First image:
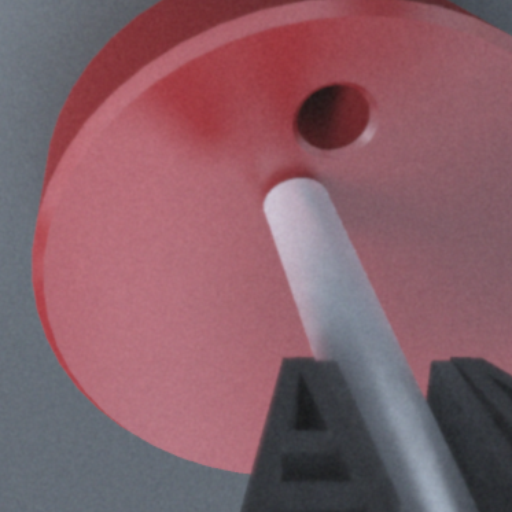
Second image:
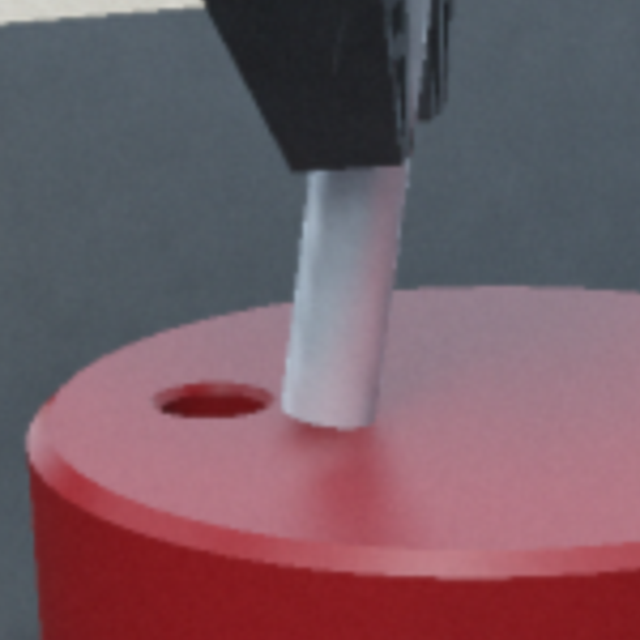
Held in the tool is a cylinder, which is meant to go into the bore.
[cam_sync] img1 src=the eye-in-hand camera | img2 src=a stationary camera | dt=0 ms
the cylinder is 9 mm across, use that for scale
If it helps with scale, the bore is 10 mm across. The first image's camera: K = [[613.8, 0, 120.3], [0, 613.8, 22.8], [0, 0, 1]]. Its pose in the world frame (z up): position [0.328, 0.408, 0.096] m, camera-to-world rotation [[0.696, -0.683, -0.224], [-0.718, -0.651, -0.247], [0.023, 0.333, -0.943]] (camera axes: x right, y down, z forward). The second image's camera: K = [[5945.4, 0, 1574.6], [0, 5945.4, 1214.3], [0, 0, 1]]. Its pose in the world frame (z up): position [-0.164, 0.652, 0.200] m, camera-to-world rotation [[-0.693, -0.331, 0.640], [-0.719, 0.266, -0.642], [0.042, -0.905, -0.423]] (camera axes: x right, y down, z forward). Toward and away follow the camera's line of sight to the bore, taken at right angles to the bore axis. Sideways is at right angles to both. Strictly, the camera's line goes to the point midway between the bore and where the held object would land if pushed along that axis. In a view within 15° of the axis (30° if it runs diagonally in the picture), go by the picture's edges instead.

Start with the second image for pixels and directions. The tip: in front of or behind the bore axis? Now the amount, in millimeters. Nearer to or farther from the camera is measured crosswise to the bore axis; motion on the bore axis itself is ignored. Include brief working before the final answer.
The second image: tip at (328, 411), bore at (212, 400)
The first image: tip at (295, 202), bore at (335, 121)
Let g be the gap along the axis, d the offset away from the second image's camera, and s the offset to the right in the second image
s ≈ 10.8 mm
In the second image it looks -1.4 mm out along the axis: 0.95 g + 0.3 d = -1.4
In the first image it looks -11.1 mm across the axis (right is positive): 0.92 d - 0.4 s = -11.1
Solving: g = 0.9 mm, d = -7.4 mm
Final answer: 7.4 mm in front
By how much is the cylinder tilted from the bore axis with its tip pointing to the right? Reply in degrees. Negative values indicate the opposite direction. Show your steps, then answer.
Tip at (328, 411)
20 mm back along its center line: (354, 211)
If it were straight, that would be at (318, 208)
The difference has a component of 35.7 px to the right
At about 10.8 px/mm, that's 35.7 / 10.8 = 3.3 mm
Its rear end leans asin(3.3 / 20) = 9° that way, so its tip points to the left
Final answer: -9
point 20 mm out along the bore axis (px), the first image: (403, 213)
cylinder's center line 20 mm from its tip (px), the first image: (349, 334)
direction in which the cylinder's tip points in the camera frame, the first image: [-0.05, -0.48, 0.87]
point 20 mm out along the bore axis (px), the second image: (201, 198)
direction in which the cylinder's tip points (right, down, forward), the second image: [-0.21, 0.90, 0.39]
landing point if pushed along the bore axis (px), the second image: (328, 420)
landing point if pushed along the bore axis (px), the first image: (293, 198)
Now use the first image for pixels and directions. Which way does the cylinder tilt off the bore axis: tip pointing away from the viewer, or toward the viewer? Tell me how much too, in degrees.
9° toward
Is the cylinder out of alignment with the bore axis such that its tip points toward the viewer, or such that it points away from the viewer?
toward
